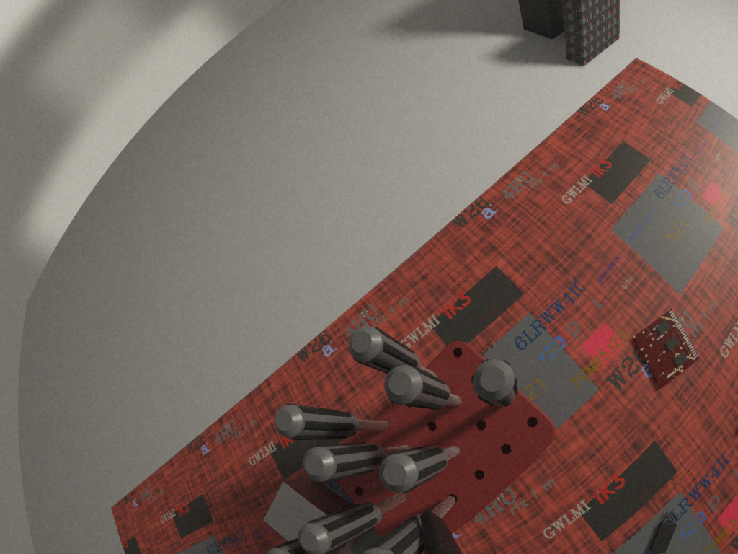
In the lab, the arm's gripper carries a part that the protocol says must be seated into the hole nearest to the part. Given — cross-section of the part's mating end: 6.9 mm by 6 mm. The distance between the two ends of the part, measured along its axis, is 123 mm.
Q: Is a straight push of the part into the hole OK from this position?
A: Yes. It's lined up and straight, so slide it straight in.
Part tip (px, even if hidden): (450, 500)
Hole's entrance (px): (451, 499)
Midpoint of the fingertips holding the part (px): (413, 531)
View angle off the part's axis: 16.5 degrees
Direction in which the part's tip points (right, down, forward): [0.41, 0.38, 0.83]
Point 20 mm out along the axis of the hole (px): (445, 505)
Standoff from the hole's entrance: 0.4 cm
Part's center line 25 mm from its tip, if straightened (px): (442, 509)
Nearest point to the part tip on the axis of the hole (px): (450, 500)
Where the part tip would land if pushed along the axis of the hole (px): (451, 499)
